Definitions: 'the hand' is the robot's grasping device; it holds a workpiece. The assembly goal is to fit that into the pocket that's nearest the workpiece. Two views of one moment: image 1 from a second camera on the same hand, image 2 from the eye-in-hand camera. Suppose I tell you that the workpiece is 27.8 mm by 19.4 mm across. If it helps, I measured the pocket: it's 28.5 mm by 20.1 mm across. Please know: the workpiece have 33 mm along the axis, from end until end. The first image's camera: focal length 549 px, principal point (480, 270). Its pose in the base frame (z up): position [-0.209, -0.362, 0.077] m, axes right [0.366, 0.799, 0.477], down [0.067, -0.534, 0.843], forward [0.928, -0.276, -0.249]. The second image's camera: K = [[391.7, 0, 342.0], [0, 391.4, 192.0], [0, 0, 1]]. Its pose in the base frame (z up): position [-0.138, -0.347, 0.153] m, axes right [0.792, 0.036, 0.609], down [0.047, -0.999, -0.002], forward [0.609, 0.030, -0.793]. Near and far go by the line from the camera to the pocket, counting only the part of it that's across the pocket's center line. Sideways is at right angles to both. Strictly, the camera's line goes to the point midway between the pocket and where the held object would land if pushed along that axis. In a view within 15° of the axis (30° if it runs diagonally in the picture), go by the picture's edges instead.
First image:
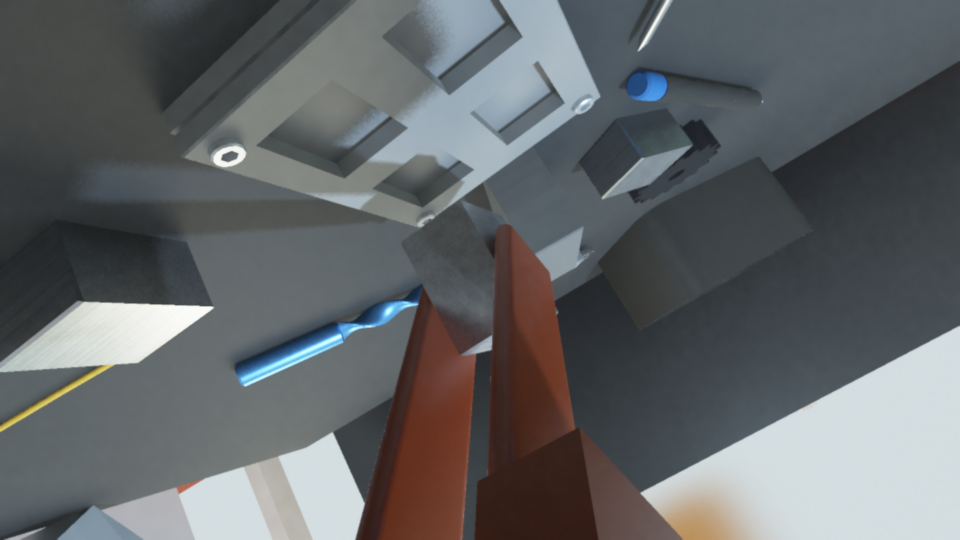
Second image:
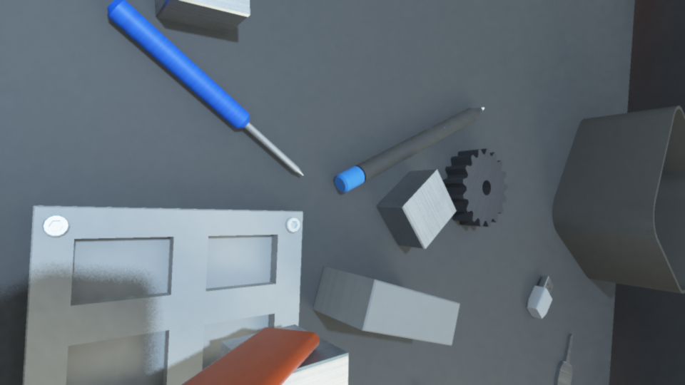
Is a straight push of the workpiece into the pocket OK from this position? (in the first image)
No. Turn the workpiece 2° clockwise, as seen from its rear end. Then slide it straight in.
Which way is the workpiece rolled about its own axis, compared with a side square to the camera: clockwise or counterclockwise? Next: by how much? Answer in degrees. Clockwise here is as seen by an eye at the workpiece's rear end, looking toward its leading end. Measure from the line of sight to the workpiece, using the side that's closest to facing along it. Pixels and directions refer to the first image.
Counterclockwise, 19°
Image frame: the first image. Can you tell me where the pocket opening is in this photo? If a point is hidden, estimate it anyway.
(426, 178)
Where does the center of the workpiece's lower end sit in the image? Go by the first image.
(453, 226)
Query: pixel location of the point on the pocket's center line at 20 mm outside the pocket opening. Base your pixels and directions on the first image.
(460, 238)
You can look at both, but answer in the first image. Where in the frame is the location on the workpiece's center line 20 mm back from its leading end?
(488, 289)
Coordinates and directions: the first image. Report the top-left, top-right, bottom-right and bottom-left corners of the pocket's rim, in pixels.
(371, 188), (431, 142), (474, 169), (422, 207)
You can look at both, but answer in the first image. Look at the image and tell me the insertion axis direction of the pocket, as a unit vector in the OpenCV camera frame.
[-0.48, -0.84, 0.25]
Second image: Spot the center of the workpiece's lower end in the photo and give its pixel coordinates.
(259, 359)
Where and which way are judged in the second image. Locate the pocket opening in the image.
(240, 345)
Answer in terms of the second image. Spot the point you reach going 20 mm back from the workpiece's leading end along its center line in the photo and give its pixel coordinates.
(287, 381)
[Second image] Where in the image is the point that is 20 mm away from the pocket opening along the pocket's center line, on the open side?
(263, 362)
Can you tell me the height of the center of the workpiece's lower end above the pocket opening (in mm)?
16 mm
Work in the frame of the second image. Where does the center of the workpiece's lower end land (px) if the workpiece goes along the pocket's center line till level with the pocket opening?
(240, 345)
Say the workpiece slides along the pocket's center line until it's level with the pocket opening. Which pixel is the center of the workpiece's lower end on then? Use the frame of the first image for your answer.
(426, 178)
